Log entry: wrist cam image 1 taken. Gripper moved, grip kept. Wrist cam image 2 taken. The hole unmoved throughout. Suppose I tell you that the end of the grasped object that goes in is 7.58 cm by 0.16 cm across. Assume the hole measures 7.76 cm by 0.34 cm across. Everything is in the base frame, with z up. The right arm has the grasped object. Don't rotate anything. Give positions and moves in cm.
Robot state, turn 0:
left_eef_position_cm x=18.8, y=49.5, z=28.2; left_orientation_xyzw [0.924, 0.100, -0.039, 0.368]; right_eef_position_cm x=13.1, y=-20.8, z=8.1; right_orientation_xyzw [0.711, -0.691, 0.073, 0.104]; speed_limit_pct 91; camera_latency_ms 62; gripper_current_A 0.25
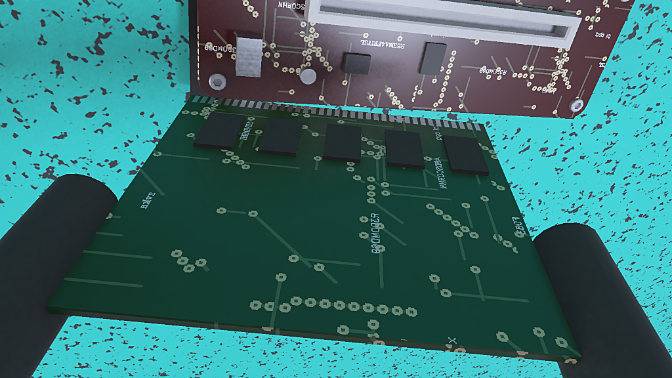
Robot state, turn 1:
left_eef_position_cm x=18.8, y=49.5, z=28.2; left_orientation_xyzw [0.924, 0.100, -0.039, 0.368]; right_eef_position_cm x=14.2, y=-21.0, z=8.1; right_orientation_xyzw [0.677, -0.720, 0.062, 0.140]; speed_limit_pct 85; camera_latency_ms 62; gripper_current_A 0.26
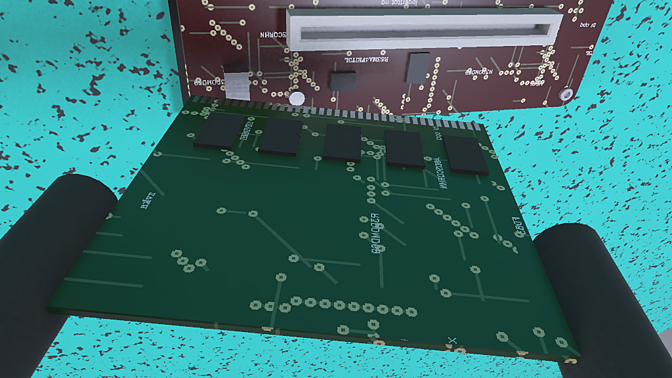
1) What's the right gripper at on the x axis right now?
14.2 cm
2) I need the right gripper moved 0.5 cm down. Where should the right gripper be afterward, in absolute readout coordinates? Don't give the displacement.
x=14.2, y=-21.0, z=7.6
